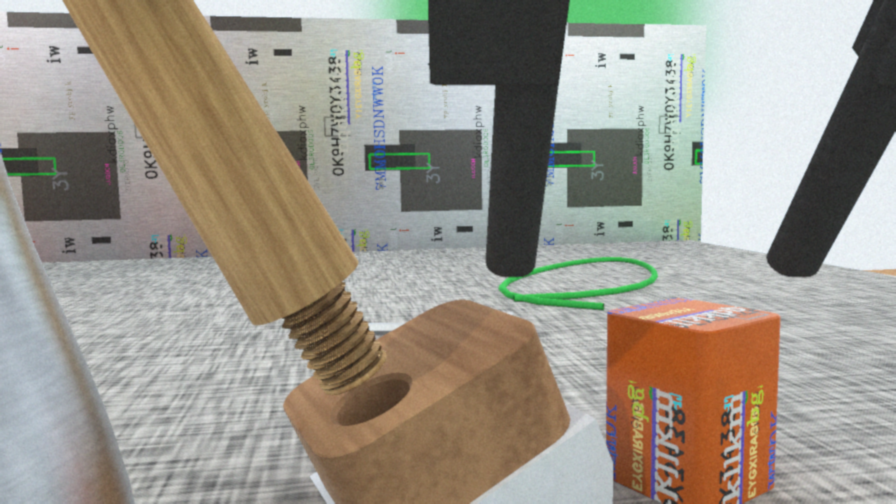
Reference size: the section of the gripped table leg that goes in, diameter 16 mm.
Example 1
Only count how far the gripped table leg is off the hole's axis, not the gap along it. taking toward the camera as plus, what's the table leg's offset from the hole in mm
-3 mm

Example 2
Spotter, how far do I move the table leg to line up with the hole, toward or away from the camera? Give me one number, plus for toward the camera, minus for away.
+3 mm

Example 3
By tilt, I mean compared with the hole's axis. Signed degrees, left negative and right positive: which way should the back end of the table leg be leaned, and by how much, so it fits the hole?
+5°

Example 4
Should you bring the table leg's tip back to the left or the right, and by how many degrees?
The left, 5°

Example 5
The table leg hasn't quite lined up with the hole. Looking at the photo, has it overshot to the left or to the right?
It has overshot to the left.

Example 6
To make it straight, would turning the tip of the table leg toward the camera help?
No
